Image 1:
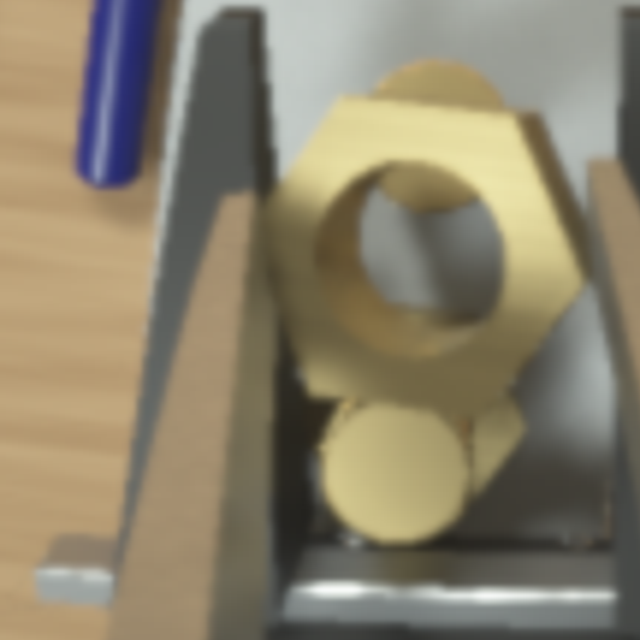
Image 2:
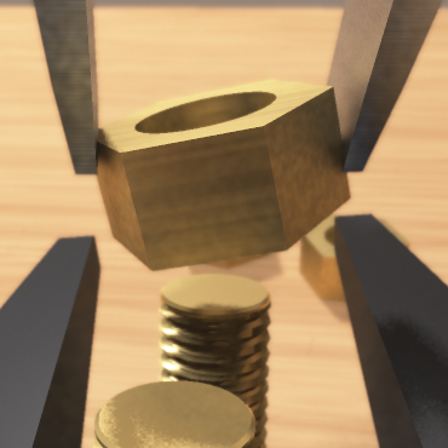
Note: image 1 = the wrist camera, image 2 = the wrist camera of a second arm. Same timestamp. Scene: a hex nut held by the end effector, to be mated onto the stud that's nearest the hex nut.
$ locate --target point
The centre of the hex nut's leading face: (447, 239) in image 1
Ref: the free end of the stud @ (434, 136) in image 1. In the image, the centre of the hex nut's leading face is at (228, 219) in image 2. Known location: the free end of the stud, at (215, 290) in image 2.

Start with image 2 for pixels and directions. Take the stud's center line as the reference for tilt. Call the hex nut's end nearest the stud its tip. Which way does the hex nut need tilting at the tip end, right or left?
Left

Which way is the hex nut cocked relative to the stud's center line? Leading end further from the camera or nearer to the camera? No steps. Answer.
further

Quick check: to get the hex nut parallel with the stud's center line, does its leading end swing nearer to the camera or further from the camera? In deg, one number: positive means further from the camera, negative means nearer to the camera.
-5

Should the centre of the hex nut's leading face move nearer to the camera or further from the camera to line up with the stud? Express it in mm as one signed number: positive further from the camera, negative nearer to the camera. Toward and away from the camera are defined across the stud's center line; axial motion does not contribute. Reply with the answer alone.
12.1

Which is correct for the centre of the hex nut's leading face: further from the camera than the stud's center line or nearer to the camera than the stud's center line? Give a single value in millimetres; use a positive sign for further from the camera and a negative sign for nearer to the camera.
-12.1
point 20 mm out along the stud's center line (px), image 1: (431, 133)
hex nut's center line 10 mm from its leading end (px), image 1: (425, 250)
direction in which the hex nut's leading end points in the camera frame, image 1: [0.16, -0.06, 0.99]
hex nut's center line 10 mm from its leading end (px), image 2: (215, 157)
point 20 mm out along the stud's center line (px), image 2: (216, 177)
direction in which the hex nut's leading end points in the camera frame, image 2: [0.22, 0.92, 0.33]
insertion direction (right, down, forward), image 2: [-0.01, 0.96, 0.27]
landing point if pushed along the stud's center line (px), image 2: (226, 317)
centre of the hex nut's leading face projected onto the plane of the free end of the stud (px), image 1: (448, 233)

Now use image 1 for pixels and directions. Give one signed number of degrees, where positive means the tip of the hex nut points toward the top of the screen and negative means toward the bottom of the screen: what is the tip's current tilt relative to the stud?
4

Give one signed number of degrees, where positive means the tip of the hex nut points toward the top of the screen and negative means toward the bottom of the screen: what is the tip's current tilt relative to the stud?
4
